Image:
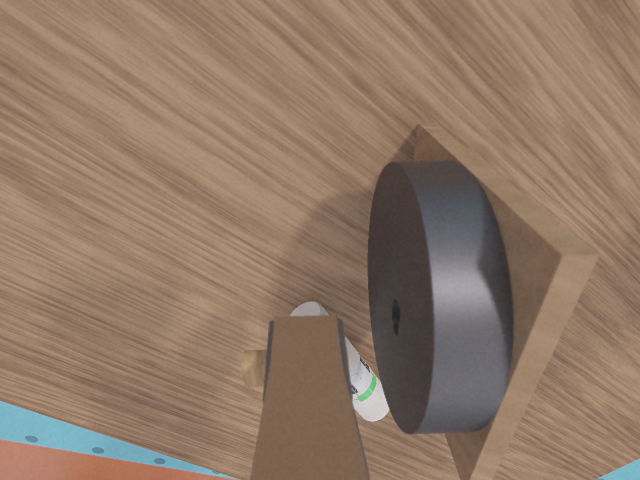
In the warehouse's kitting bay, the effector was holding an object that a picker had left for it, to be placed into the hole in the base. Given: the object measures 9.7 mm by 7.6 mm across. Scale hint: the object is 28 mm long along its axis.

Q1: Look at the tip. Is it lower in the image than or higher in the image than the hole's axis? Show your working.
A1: Tip at x=347, y=365, hole at x=396, y=317
Gap along the axis ≈ 16.6 mm
Pushed straight in, it lands at x=408, y=363
Its miss has a component of 46.1 px toward the bottom of the picture
Scale that way ≈ 3.61 px/mm
Offset = 46.1 / 3.61 = 12.8 mm
=> Lower
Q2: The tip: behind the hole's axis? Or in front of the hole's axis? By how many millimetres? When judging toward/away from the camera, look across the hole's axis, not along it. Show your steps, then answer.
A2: Tip at x=347, y=365, hole at x=396, y=317
Gap along the axis ≈ 16.6 mm
Pushed straight in, it lands at x=408, y=363
Its miss has a component of 7.8 px toward the viewer
Scale that way ≈ 0.86 px/mm
Offset = 7.8 / 0.86 = 9.1 mm
=> 9.1 mm in front
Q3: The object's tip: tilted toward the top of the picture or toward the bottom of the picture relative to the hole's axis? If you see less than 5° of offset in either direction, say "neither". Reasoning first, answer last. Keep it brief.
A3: Tip at x=347, y=365
20 mm back along its center line: x=273, y=368
If it were straight, that would be at x=273, y=368
The difference has a component of 0.0 px toward the top of the picture
At about 3.92 px/mm, that's 0.0 / 3.92 = 0.0 mm
Its rear end leans asin(0.0 / 20) = 0° that way
=> neither
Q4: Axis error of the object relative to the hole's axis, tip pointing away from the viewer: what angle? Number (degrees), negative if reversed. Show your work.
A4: If it were straight, the object would be seen about 84° from end-on
It's seen about 84° from end-on
Its rear end leans 84 - 84 = 0°
=> 0
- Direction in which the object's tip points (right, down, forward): [1.00, -0.03, 0.02]
